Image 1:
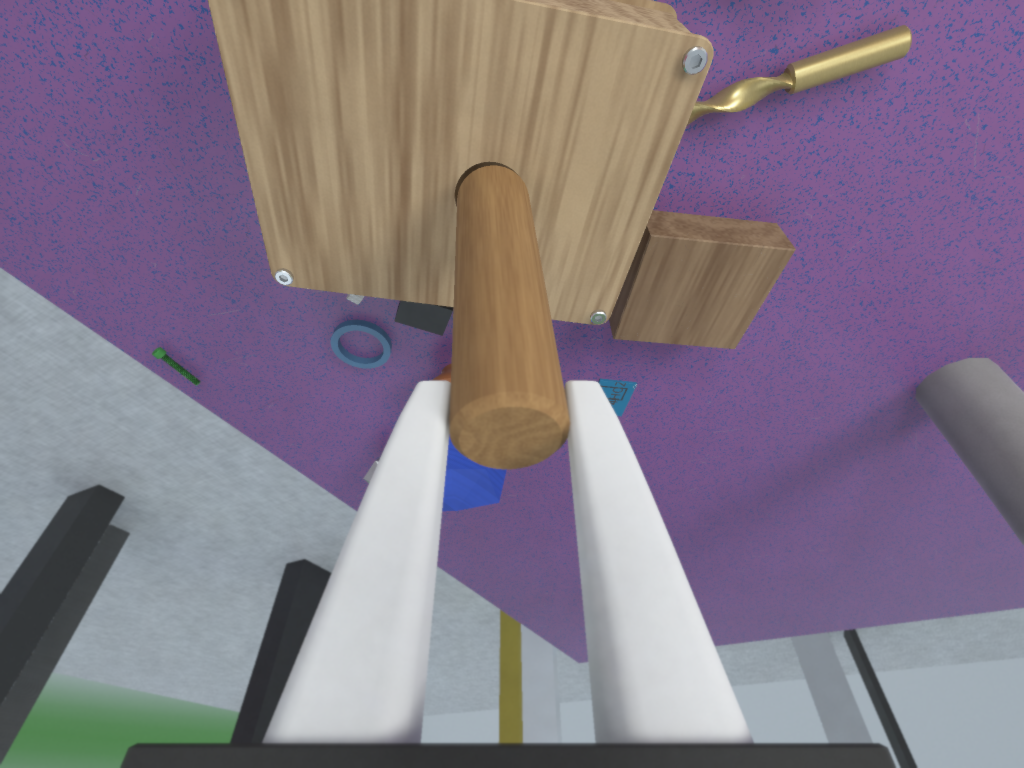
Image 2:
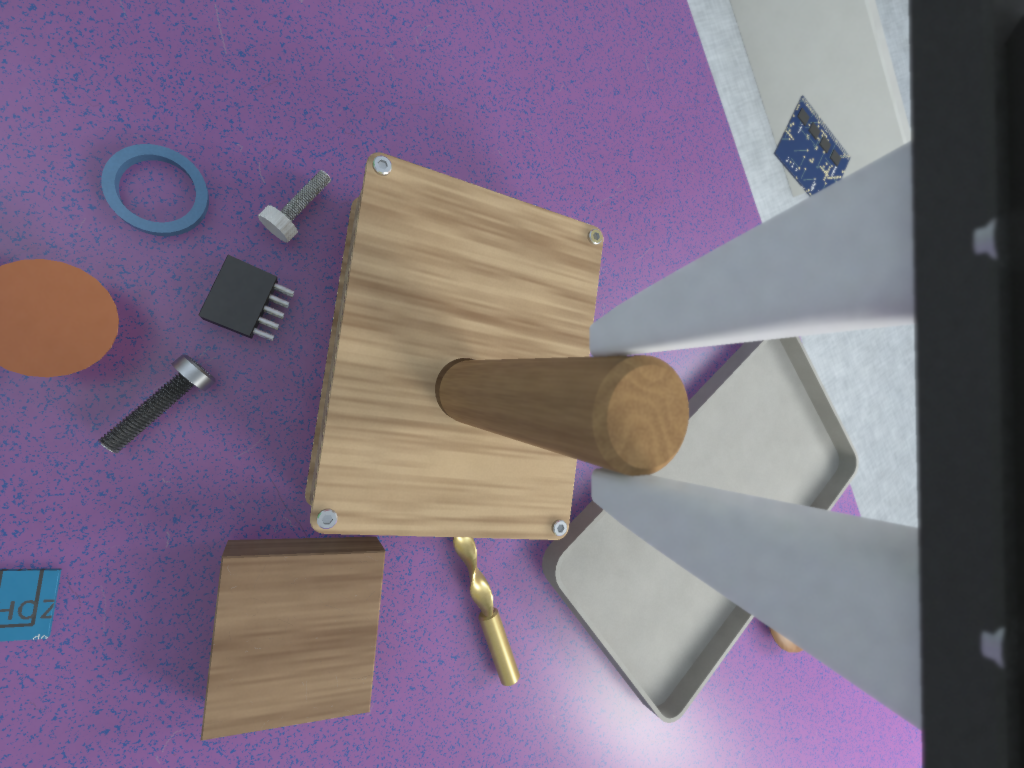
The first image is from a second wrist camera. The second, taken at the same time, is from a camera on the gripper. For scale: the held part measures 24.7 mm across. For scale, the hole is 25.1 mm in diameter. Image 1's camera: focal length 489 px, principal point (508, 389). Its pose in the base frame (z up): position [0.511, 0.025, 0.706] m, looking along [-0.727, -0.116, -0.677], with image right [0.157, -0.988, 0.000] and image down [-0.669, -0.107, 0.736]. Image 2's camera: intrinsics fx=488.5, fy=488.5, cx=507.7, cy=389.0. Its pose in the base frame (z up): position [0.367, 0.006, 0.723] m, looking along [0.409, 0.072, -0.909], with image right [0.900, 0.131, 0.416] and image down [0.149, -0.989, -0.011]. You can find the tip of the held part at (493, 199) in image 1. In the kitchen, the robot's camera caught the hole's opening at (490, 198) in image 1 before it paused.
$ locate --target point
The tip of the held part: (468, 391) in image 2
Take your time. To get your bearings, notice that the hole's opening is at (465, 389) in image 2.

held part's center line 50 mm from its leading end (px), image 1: (499, 283)
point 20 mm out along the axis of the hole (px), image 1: (489, 227)
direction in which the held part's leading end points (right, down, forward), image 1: [-0.05, -0.73, 0.68]
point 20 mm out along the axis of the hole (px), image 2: (484, 388)
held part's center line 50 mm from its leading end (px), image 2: (526, 399)
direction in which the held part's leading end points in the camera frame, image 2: [-0.42, -0.04, 0.91]
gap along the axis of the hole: 1.7 mm
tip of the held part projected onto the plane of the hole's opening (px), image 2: (466, 391)
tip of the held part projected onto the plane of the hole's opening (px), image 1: (493, 197)
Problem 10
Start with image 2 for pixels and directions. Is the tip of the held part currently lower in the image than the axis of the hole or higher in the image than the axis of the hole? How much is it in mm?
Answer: lower, 0.9 mm
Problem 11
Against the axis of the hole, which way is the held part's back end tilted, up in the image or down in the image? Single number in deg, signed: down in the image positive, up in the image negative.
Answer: 3
